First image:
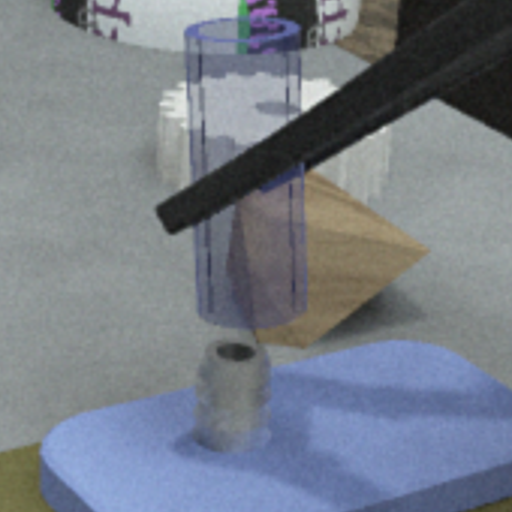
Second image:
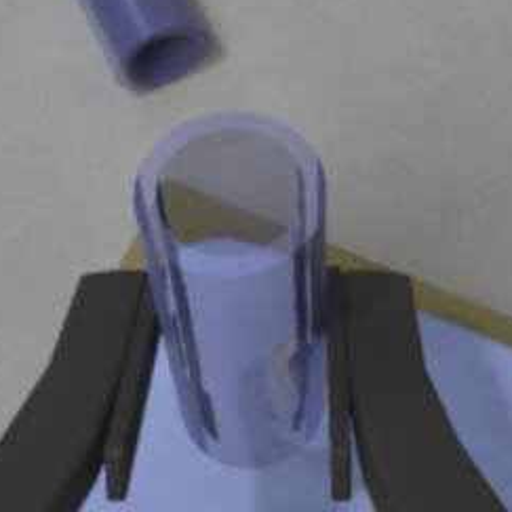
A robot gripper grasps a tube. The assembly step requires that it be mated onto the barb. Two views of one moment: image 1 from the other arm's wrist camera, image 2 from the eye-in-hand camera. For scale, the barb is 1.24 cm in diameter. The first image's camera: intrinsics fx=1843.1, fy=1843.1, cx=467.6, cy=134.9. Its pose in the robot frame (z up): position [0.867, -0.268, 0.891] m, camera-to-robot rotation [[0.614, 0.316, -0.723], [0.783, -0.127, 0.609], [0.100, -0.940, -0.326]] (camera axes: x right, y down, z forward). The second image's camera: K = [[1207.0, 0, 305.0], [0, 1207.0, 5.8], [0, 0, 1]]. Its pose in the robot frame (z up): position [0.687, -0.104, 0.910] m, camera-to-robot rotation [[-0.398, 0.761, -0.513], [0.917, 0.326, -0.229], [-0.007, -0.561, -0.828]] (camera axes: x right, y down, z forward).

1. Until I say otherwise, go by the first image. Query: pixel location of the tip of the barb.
(236, 352)
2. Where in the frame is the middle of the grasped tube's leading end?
(252, 309)
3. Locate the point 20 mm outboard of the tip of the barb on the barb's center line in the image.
(243, 235)
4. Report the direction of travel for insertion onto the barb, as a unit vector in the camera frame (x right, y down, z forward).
[-0.10, 0.94, 0.33]
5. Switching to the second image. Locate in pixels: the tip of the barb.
(313, 367)
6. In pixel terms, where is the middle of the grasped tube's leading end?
(252, 396)
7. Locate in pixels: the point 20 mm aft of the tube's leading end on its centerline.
(243, 315)
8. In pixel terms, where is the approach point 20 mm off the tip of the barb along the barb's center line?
(312, 311)
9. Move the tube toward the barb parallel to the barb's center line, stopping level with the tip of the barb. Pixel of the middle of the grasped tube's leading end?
(256, 425)
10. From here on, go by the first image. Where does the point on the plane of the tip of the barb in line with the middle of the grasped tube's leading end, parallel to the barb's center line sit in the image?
(247, 380)
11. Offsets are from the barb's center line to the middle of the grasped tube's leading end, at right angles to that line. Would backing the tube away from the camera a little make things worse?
No
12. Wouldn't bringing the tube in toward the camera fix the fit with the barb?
No
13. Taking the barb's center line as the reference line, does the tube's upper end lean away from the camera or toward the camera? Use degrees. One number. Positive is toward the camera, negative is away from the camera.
-3
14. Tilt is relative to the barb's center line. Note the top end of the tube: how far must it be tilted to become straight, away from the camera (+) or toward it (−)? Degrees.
-3°
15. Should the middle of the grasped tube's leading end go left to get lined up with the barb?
yes
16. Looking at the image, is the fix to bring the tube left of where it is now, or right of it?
The fix is to bring it left.
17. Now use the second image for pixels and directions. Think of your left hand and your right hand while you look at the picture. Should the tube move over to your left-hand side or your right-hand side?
It should move over to the right-hand side.
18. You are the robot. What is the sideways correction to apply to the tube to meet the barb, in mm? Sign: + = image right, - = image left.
+7.4 mm
